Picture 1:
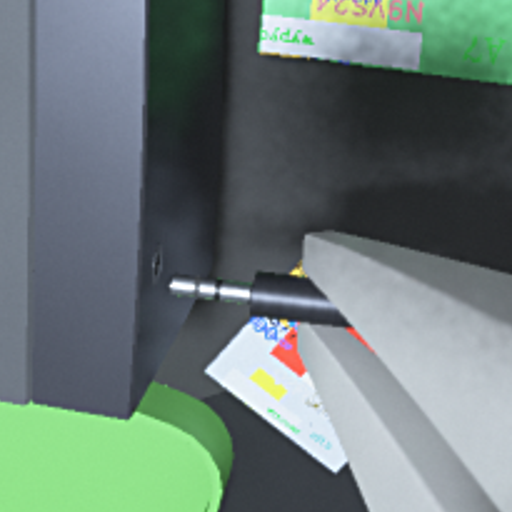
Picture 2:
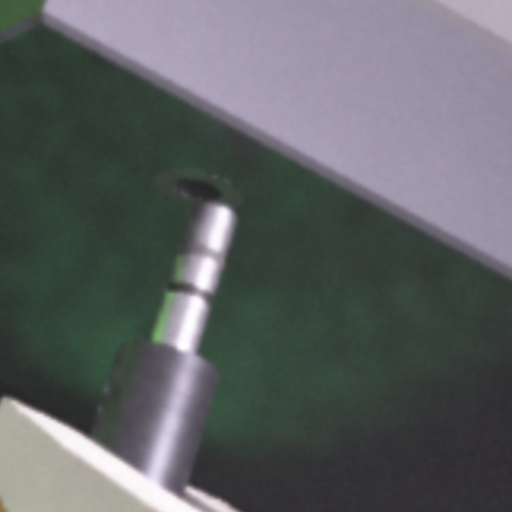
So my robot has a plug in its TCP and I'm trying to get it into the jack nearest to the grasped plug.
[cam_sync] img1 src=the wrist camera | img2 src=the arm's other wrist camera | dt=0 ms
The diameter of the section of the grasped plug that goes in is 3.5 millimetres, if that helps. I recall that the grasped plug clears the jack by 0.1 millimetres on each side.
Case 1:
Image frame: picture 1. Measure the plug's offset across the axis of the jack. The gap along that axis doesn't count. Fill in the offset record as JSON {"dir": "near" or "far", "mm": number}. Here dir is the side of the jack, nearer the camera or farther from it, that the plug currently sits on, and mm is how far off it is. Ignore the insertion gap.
{"dir": "near", "mm": 4.3}
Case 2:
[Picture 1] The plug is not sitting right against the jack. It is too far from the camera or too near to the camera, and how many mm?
Too near to the camera, by 4.3 mm.
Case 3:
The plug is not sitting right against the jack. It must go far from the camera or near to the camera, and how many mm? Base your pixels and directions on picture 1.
Far from the camera, by 4.3 mm.
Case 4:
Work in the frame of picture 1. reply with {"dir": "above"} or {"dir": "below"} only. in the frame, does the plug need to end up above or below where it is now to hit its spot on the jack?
{"dir": "above"}
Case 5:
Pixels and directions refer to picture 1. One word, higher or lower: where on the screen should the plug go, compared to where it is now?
higher
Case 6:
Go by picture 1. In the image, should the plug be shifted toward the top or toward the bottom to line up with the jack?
Toward the top
